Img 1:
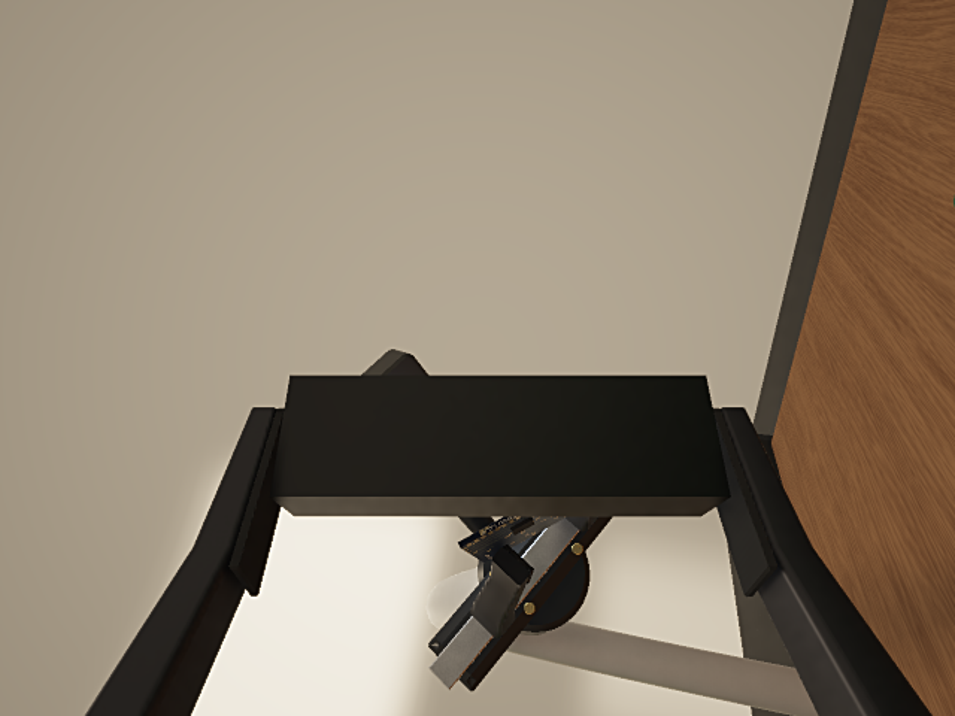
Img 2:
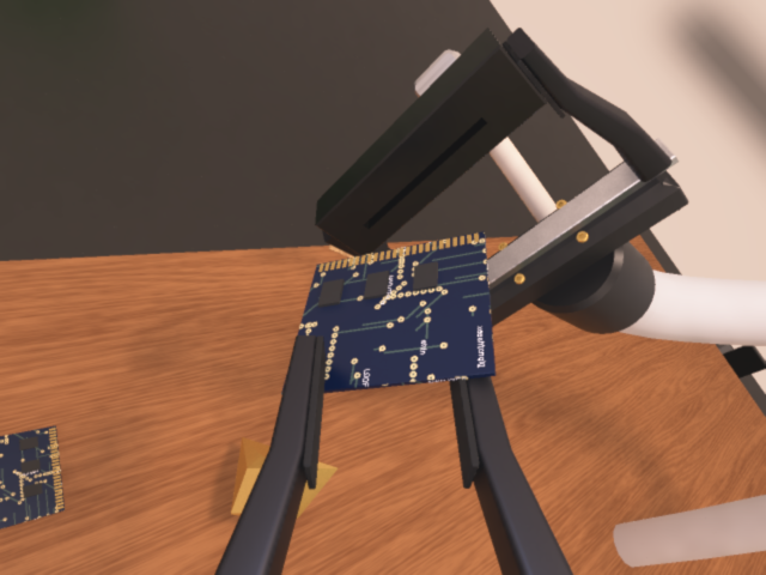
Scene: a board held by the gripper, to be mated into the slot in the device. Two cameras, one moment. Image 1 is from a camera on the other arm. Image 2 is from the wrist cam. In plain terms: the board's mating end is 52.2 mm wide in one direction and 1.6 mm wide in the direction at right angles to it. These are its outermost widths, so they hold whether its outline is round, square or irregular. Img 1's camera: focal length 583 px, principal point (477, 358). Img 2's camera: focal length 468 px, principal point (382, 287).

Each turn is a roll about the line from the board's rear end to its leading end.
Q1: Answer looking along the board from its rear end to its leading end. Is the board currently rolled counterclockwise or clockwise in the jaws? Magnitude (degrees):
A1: Counterclockwise, 21°
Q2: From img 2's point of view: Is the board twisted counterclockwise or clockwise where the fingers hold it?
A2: Counterclockwise
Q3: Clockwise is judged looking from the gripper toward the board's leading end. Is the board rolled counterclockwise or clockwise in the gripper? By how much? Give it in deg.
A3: Counterclockwise, 21°
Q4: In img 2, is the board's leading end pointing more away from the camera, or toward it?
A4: Away
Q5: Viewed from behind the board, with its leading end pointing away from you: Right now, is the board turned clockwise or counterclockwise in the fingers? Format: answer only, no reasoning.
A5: Counterclockwise
